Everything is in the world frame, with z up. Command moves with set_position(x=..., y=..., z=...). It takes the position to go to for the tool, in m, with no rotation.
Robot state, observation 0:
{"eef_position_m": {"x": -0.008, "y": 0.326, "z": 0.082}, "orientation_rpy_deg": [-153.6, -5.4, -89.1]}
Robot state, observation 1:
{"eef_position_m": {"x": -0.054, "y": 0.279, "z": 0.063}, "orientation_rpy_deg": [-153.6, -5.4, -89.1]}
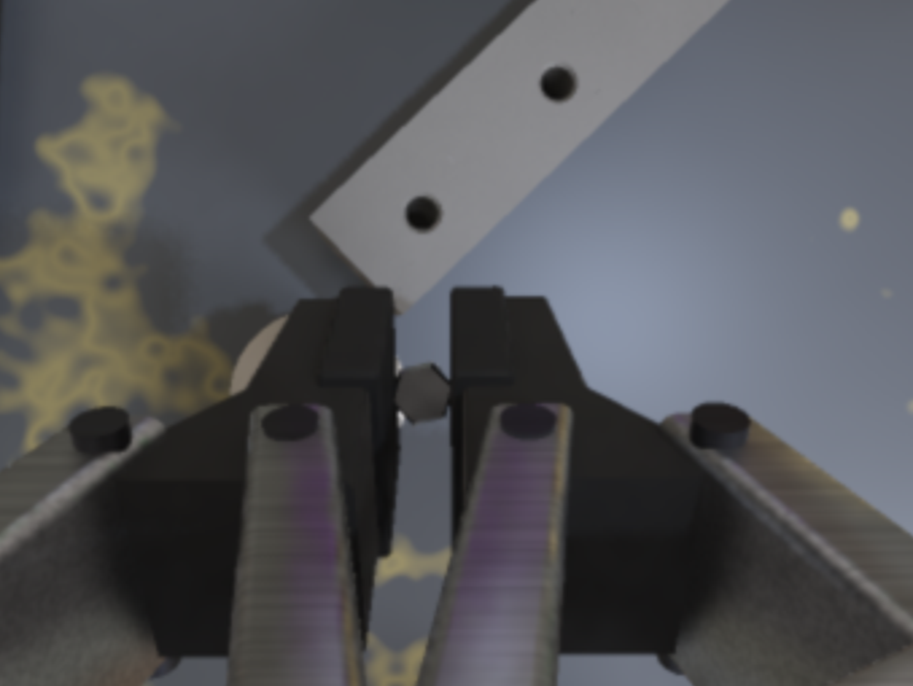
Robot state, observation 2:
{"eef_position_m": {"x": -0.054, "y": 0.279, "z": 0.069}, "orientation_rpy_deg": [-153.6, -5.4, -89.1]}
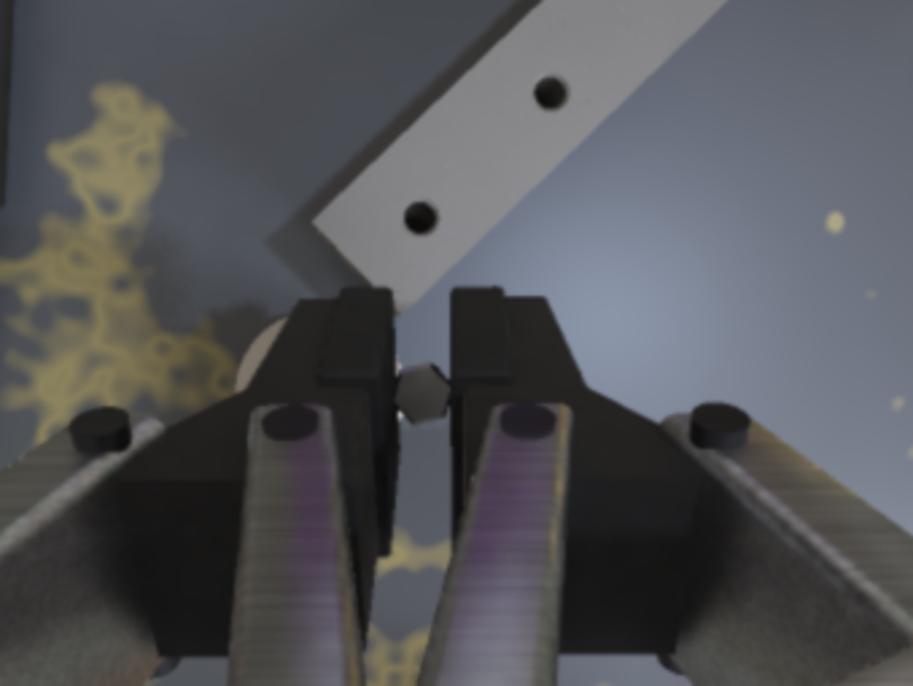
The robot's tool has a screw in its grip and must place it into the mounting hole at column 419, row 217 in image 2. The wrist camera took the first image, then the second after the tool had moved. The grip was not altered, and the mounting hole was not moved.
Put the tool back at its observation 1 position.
set_position(x=-0.054, y=0.279, z=0.063)
